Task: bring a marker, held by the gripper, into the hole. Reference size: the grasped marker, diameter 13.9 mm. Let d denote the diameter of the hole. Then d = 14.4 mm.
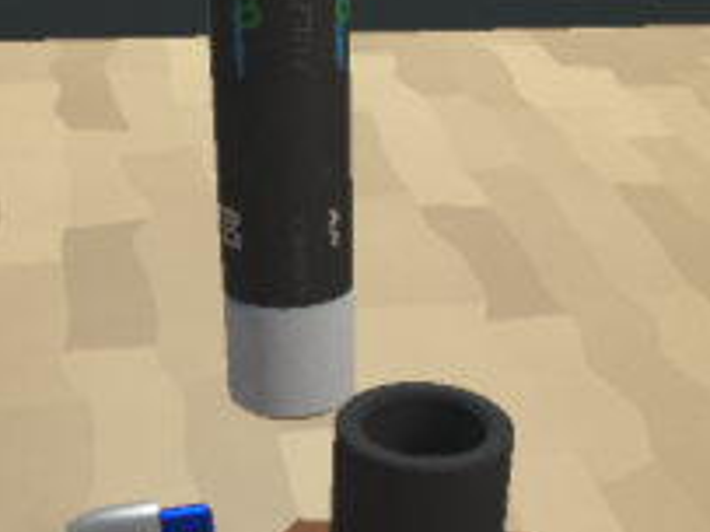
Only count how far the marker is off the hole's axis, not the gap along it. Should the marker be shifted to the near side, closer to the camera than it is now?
No

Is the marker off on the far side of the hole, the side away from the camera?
No

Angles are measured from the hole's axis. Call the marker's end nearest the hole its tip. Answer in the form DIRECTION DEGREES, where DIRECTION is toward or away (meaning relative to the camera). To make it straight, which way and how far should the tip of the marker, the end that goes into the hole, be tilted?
away 2

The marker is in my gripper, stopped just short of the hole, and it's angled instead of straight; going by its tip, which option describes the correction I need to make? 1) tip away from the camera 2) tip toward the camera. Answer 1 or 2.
1

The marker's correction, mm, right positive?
15.0 mm

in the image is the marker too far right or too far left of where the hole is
too far left

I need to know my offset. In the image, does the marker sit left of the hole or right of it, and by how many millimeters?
Left of it, 15.0 mm

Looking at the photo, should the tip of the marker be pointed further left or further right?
It should be pointed further left.
